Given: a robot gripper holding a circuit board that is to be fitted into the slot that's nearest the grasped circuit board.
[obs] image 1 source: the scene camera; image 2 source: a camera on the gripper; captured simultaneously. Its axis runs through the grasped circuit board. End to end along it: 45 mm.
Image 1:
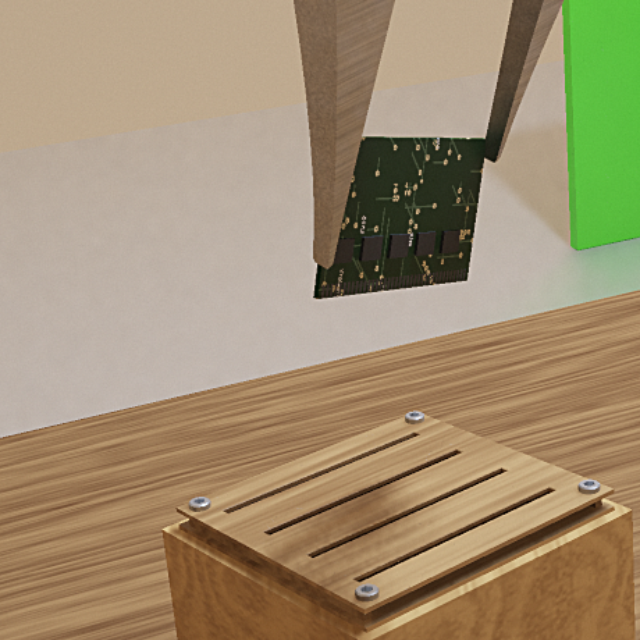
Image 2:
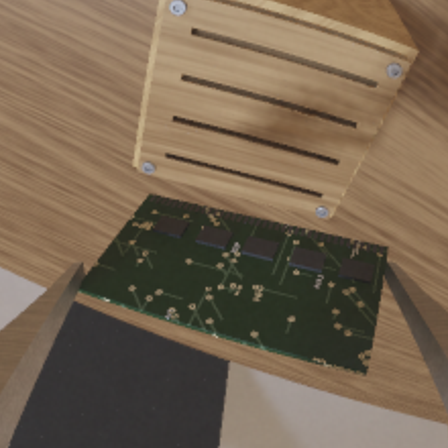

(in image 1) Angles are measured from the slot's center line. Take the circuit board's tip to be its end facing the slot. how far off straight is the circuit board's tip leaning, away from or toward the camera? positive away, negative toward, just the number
-8.6°
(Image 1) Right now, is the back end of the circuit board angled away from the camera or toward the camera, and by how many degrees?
Away from the camera, 8.6 degrees
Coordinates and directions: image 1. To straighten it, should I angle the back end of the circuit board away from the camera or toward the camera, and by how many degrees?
Toward the camera, 8.6 degrees
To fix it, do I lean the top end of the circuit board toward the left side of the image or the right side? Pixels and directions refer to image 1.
Left side
